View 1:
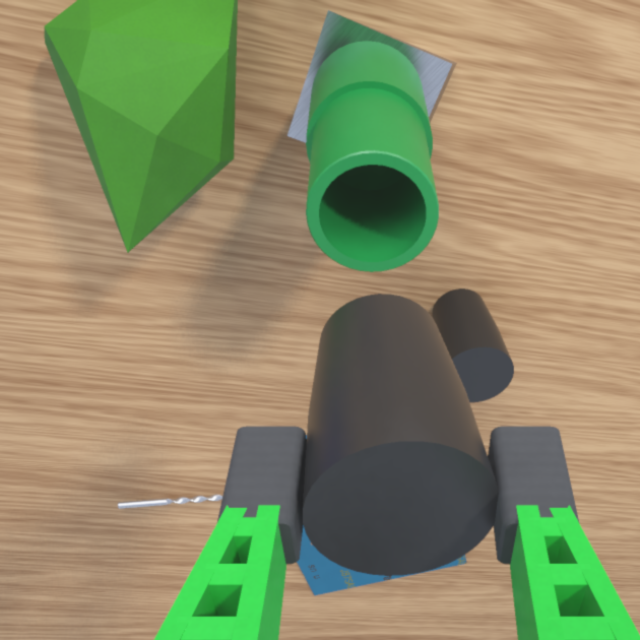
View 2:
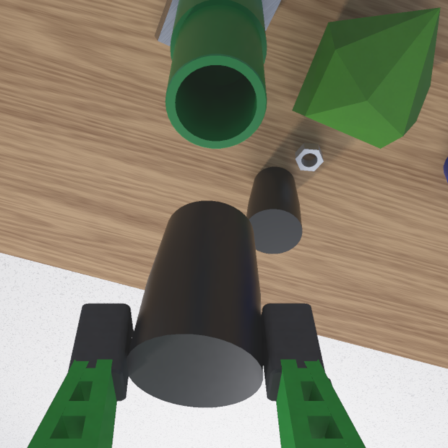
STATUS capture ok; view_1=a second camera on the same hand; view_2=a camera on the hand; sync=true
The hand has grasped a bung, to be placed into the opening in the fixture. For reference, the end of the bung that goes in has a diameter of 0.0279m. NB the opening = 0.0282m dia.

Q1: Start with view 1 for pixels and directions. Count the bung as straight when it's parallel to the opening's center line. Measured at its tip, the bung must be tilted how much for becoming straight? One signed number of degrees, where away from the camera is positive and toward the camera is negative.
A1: -2°

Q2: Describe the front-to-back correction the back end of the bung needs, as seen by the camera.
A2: Leaning away from the camera

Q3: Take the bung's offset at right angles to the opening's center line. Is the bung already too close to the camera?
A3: Yes

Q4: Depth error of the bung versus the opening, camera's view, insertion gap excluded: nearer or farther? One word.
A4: nearer

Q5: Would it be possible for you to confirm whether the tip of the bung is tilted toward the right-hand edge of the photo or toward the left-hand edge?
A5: It is tilted toward the left-hand edge.
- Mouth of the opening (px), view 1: (372, 215)
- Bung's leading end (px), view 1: (379, 345)
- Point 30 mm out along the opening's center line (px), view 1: (375, 277)
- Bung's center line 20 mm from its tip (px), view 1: (388, 411)
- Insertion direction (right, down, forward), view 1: [-0.05, -0.66, 0.75]
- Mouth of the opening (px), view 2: (215, 105)
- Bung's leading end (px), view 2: (209, 234)
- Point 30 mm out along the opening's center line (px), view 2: (213, 153)
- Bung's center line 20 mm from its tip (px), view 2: (203, 290)
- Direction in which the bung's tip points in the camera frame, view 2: [0.10, -0.75, 0.66]
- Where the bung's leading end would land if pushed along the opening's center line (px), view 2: (215, 117)
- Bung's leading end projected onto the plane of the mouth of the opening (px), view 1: (372, 198)

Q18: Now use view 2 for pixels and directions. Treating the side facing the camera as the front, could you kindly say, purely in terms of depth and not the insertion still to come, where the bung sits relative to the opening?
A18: Behind it

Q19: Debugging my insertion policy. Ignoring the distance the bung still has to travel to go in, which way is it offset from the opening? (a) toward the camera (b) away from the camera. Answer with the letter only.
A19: b
